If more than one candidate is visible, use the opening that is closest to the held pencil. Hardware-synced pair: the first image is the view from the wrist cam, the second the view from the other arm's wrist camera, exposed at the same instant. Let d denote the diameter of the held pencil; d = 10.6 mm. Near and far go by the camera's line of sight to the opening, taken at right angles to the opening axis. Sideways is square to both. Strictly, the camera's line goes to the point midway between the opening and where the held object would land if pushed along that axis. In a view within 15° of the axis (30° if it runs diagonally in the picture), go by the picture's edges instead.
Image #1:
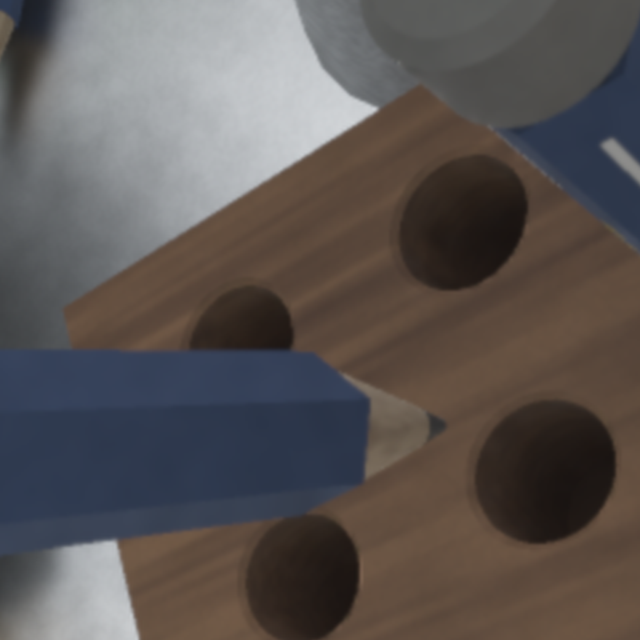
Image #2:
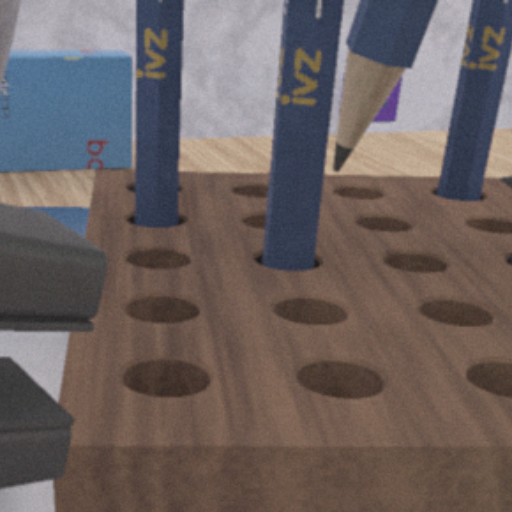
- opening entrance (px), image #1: (540, 470)
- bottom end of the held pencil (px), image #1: (440, 425)
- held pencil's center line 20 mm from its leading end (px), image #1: (284, 435)
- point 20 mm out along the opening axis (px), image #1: (433, 419)
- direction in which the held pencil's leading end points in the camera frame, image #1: [0.66, -0.12, 0.74]
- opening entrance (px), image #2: (310, 308)
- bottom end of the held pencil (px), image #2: (335, 171)
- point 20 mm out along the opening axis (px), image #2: (324, 189)
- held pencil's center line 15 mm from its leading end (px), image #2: (371, 73)
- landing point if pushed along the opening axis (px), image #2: (319, 305)
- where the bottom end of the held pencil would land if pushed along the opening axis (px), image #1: (560, 482)
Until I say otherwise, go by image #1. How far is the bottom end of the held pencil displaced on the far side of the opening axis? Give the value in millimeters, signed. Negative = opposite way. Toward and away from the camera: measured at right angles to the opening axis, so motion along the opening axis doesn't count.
-2.1
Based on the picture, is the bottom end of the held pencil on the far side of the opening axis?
no
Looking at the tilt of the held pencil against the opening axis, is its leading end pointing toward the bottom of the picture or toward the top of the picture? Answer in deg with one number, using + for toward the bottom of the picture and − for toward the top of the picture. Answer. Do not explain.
-13
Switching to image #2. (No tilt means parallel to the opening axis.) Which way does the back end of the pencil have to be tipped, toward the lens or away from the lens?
Away from the lens
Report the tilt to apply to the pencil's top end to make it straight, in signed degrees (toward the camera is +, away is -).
-5°
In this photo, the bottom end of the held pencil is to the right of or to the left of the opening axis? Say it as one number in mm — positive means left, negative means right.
-1.4
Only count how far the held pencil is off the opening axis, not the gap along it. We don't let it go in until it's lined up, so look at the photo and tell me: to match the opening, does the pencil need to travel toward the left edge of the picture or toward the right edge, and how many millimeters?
Toward the left edge, 1.4 mm
